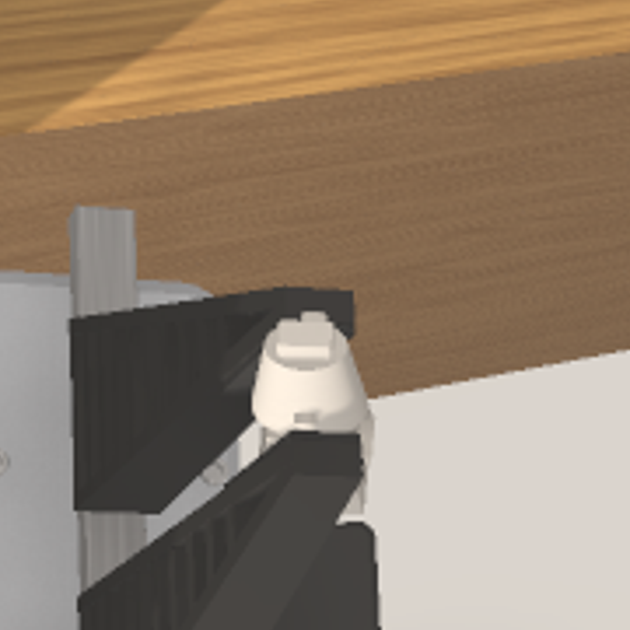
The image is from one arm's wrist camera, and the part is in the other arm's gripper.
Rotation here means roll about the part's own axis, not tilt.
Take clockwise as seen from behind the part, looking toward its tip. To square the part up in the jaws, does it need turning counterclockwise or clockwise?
Clockwise
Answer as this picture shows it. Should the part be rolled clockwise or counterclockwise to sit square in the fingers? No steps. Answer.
Counterclockwise
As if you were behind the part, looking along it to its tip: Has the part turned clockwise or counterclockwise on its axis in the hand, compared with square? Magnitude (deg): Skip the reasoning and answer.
8° counterclockwise
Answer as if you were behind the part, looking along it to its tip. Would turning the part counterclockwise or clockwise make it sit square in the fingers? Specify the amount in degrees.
8° clockwise
